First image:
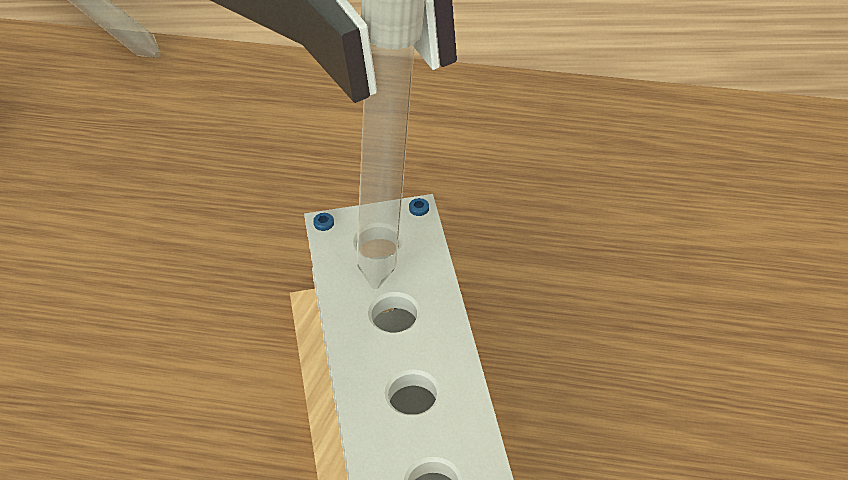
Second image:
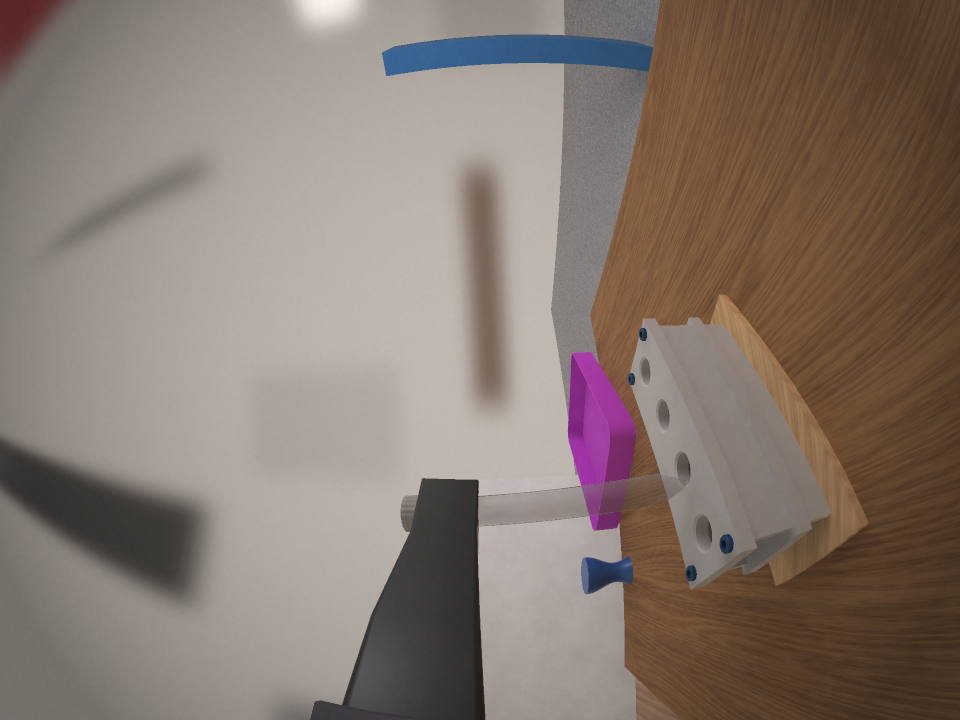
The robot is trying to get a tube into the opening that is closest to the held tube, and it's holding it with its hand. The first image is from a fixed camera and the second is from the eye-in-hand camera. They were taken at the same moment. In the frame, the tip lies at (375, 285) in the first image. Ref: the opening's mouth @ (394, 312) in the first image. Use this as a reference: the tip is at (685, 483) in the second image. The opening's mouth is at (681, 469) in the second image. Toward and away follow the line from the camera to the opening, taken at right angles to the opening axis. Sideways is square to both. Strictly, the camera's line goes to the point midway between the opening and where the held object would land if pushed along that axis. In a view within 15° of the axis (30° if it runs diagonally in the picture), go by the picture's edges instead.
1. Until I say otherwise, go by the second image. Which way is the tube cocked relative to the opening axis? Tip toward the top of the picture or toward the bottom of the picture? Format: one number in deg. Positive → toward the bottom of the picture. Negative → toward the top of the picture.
-3

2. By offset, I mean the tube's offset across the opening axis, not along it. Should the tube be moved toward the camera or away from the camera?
away from the camera

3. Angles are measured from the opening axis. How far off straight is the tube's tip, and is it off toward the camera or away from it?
5°, toward the camera

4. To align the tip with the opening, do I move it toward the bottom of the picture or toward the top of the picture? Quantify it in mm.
5.7 mm up

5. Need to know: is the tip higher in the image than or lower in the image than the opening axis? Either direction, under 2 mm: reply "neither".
lower
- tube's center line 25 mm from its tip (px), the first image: (378, 226)
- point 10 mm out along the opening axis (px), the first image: (392, 290)
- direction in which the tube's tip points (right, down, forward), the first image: [-0.07, 0.68, 0.73]
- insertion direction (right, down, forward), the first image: [0.02, 0.67, 0.74]
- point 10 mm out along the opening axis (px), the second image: (659, 472)
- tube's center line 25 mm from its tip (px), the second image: (622, 495)
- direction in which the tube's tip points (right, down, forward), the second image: [0.99, -0.12, -0.12]
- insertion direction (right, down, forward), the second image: [1.00, -0.05, -0.06]
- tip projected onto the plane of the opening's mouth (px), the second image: (691, 482)
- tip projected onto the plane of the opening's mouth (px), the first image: (375, 291)
